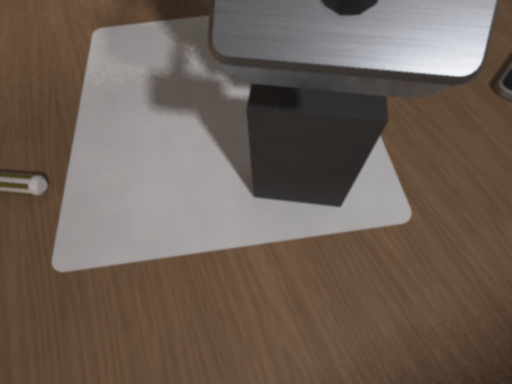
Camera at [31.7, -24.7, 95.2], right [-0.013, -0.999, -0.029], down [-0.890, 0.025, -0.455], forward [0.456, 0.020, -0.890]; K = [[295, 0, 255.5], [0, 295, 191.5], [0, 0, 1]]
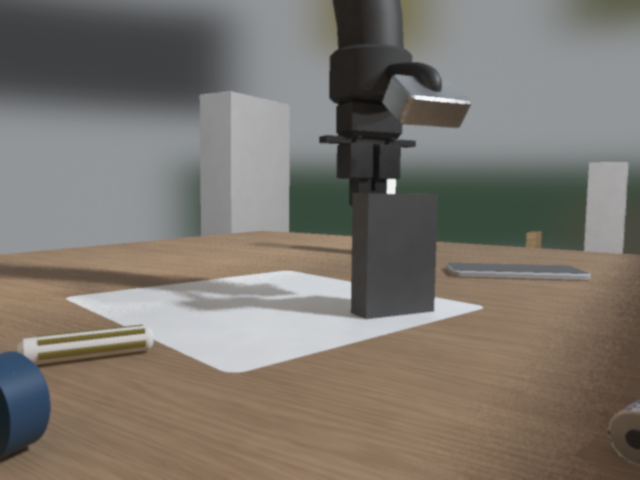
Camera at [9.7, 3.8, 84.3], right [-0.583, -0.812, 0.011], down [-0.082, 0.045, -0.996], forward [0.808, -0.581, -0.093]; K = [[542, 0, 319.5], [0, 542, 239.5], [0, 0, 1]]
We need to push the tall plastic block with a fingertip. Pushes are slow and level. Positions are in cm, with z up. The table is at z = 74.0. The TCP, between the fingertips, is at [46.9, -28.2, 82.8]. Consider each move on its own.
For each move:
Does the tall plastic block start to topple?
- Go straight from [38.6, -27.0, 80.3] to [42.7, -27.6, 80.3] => Yes.
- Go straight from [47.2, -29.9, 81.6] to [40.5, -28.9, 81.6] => Yes.
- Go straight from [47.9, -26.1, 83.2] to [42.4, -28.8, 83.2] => Yes.
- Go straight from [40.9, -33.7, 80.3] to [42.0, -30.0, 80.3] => No.
